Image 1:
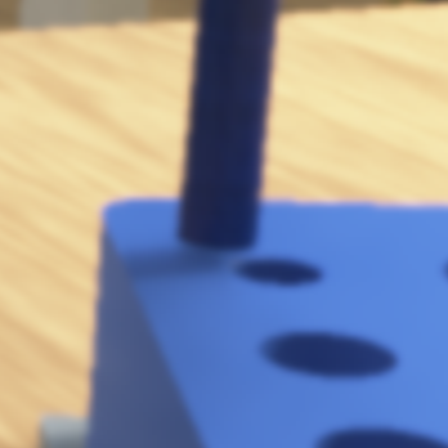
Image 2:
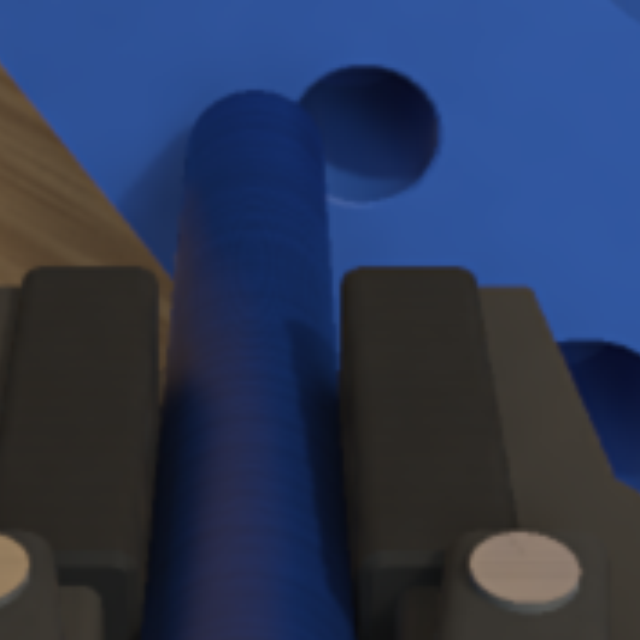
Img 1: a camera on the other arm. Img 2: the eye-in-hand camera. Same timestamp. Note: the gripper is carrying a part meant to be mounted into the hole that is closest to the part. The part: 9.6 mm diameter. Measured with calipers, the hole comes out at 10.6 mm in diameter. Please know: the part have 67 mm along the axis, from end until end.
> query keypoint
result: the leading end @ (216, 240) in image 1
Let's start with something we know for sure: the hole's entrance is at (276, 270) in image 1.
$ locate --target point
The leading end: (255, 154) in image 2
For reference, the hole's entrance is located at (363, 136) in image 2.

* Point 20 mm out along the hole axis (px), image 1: (289, 102)
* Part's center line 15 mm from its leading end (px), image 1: (228, 113)
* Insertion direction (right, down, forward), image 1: [-0.06, 0.98, 0.18]
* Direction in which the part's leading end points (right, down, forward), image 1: [-0.08, 0.99, 0.12]
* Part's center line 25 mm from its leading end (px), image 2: (252, 310)
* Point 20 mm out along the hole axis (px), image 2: (378, 271)
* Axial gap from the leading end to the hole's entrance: 2.2 mm
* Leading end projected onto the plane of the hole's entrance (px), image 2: (255, 141)
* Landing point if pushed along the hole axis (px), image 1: (215, 258)

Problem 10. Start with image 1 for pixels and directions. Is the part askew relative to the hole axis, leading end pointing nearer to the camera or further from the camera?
Nearer

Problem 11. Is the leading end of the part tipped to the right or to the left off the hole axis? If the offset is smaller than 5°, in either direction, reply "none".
none

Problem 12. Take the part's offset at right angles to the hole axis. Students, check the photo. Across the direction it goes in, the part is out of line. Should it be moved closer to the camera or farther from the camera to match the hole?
Closer

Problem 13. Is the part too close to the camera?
No.
